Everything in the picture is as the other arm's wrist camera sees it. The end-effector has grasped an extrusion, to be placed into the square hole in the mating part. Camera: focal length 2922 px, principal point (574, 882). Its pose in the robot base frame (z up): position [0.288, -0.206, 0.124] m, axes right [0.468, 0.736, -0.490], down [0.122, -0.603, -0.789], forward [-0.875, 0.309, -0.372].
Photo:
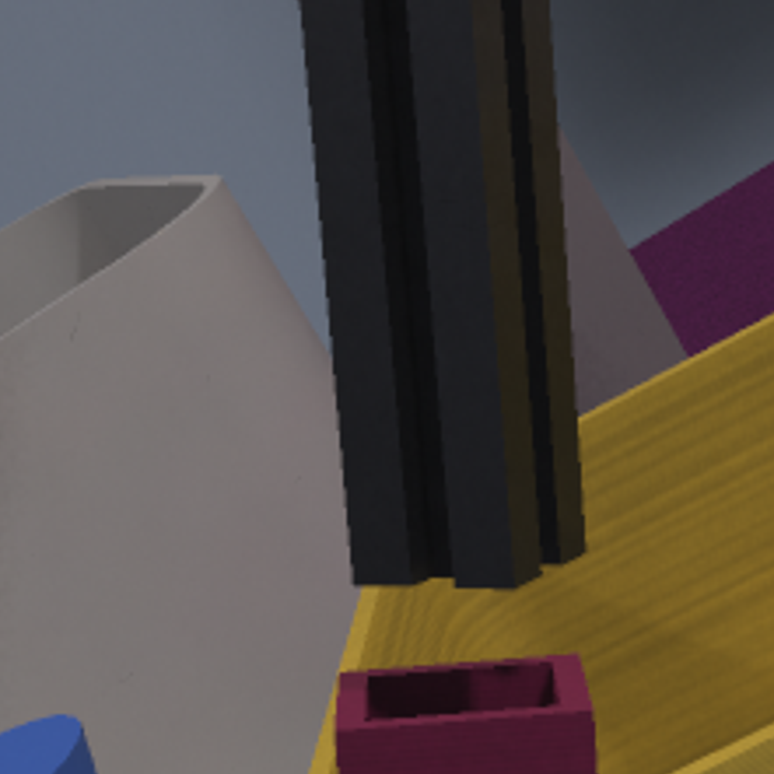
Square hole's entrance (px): (461, 690)
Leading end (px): (471, 569)
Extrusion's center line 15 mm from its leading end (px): (450, 302)
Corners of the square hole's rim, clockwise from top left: (367, 676), (551, 661), (561, 705), (364, 721)
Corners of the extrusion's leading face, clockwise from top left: (353, 586), (431, 550), (586, 552), (514, 589)
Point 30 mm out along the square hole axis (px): (418, 160)
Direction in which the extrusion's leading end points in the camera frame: [0.07, 0.95, 0.30]
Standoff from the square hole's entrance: 7.3 mm
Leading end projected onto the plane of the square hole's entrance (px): (481, 693)
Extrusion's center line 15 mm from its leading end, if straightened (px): (450, 302)

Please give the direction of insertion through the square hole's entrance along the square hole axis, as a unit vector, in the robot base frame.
[-0.11, -0.43, -0.89]

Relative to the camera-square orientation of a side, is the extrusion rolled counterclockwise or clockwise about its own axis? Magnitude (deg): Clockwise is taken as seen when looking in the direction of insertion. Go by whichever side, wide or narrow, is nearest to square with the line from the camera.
26° clockwise

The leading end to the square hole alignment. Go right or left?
Left

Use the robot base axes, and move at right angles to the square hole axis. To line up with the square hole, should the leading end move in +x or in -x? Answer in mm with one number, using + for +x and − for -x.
-1.6

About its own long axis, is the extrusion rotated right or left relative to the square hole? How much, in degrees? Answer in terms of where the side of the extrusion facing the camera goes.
27° left

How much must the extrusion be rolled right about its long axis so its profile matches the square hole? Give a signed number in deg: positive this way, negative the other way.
27

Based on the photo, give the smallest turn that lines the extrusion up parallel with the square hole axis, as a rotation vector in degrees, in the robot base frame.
[0, 0, 0]

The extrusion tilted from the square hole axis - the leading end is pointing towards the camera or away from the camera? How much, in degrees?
0°

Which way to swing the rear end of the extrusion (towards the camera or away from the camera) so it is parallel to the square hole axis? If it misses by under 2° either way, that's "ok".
ok
